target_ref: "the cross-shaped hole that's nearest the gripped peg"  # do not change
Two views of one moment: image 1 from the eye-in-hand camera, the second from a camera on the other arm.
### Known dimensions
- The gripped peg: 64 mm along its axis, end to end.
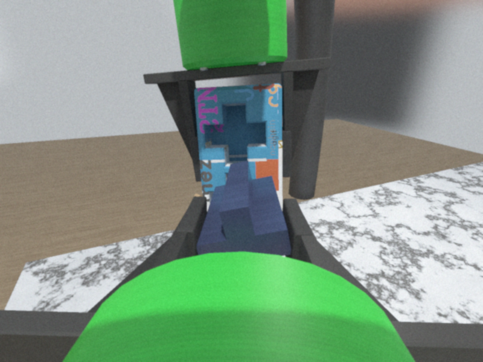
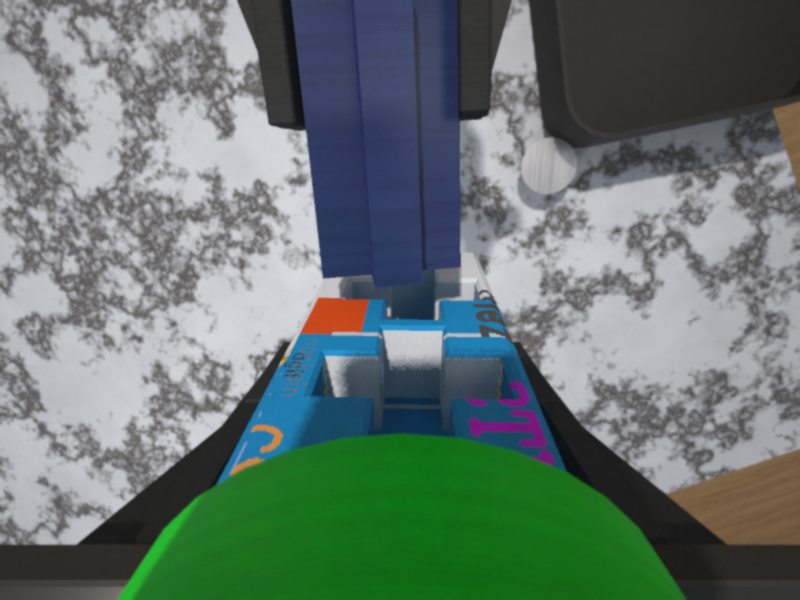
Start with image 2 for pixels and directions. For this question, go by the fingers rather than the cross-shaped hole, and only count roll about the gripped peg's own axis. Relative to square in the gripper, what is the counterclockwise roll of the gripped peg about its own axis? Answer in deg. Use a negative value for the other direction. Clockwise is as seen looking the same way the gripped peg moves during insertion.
+13

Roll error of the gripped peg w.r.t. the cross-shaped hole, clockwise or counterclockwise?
Counterclockwise

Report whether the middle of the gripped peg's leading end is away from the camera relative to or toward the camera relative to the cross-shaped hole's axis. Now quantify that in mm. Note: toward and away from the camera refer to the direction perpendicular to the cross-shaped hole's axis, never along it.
Toward, 12 mm

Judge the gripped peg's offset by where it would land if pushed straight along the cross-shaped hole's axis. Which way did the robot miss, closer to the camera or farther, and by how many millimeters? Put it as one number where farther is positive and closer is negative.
-12 mm

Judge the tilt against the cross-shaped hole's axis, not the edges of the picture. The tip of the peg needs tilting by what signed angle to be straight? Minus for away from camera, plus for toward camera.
-6°

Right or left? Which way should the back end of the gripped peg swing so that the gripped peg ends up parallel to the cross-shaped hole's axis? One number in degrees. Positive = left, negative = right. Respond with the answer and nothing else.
-3

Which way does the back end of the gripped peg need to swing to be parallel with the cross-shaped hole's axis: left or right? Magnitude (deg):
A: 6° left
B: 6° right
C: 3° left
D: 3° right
D

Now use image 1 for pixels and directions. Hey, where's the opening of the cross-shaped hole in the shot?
x=238, y=202

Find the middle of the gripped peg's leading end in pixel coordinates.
x=245, y=189

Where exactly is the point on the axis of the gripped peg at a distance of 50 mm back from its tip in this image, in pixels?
x=244, y=231

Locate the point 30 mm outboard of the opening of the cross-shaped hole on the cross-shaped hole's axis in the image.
x=233, y=219

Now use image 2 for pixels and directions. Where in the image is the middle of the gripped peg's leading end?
x=390, y=267

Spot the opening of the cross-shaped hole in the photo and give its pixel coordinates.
x=413, y=288

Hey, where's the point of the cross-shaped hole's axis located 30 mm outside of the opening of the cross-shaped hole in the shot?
x=413, y=187

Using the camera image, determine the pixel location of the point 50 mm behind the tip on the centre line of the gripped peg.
x=377, y=56

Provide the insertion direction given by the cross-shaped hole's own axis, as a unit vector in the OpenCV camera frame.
[0.00, 0.91, 0.42]

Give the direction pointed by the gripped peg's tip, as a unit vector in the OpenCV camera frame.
[0.05, 0.95, 0.31]

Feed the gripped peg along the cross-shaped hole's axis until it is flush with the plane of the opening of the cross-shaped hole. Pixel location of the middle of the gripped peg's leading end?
x=391, y=305

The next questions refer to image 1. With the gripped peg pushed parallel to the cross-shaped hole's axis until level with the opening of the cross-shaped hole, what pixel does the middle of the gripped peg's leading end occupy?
x=246, y=185
